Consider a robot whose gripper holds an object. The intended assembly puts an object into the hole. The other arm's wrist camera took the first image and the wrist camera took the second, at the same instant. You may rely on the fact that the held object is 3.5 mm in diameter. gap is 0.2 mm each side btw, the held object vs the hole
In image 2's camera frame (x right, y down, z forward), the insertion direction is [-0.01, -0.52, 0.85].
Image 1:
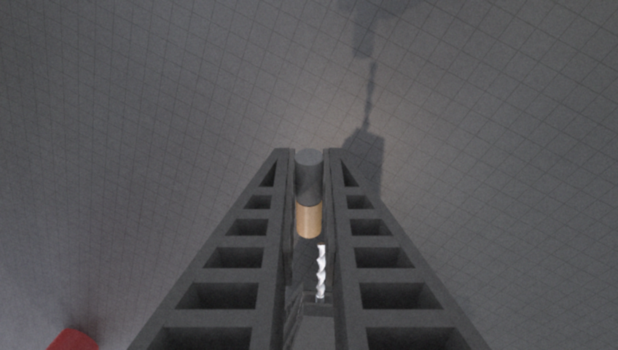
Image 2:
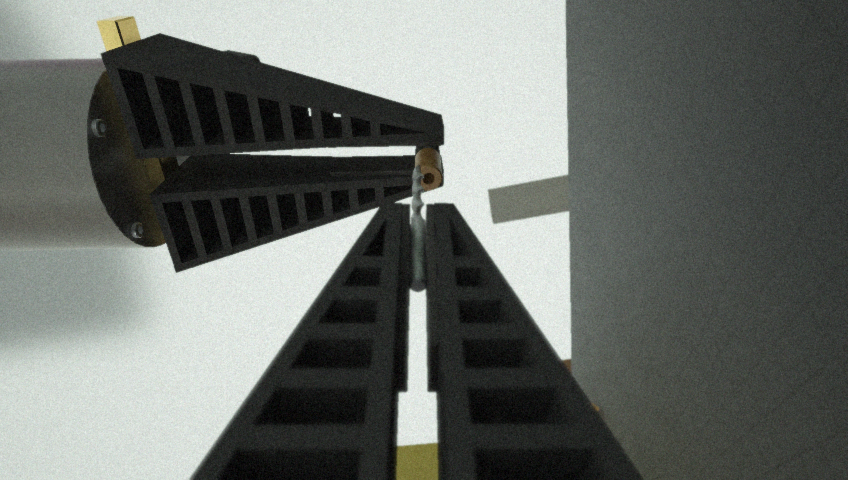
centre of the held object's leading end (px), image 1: [321, 243]
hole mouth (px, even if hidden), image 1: [309, 229]
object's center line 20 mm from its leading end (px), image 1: [320, 277]
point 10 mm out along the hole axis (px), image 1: [309, 248]
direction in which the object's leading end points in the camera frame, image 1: [0.00, -0.78, -0.63]
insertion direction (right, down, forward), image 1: [0.00, -0.78, -0.63]
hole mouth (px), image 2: [428, 178]
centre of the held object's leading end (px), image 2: [418, 169]
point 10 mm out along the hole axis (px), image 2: [429, 193]
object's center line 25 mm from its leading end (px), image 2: [418, 209]
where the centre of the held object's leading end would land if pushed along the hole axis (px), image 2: [418, 164]
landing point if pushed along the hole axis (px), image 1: [322, 236]
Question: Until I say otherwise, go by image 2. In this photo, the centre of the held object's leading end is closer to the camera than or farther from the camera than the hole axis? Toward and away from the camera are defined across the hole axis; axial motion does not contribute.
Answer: closer
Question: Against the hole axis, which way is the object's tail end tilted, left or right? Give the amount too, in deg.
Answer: 0°
